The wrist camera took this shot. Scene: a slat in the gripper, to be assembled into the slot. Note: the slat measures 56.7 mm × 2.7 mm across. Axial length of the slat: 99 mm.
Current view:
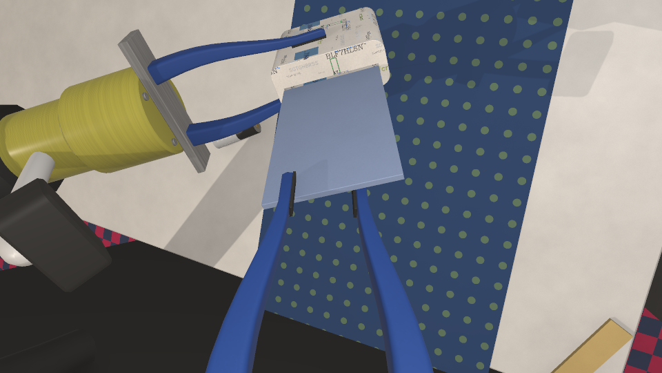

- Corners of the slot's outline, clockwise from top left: [283, 88], [378, 63], [379, 68], [285, 93]
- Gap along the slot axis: 2.3 mm
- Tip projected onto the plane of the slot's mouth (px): [330, 78]

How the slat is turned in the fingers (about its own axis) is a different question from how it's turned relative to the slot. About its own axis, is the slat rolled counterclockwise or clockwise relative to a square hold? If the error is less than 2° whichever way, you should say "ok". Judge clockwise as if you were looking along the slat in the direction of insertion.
Counterclockwise
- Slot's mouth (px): [330, 78]
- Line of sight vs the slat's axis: 25°
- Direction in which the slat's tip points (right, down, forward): [0.00, -0.64, 0.77]

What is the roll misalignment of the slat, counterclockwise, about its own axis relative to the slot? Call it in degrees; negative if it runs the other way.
0
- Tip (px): [330, 80]
